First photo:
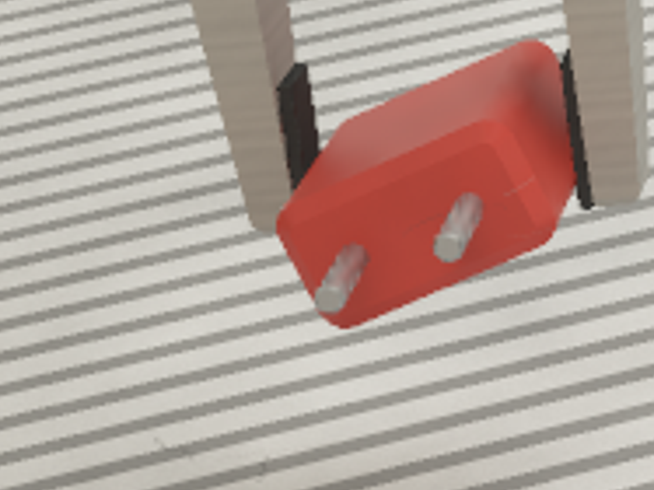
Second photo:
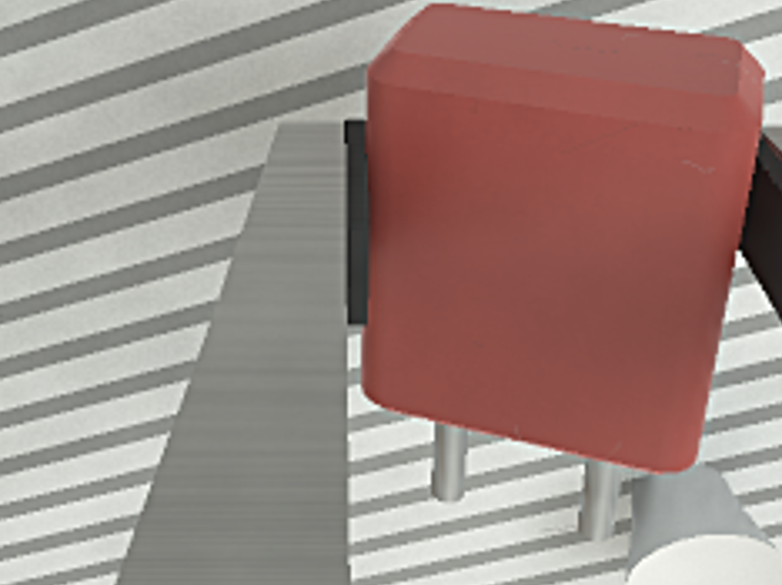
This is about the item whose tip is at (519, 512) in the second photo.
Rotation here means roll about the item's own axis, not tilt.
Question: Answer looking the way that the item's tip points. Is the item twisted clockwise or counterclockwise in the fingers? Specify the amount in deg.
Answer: 19° clockwise

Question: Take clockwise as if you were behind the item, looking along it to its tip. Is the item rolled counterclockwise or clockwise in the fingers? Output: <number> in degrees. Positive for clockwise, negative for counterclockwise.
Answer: 19

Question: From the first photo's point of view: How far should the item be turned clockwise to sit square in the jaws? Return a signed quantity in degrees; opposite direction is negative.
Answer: 19
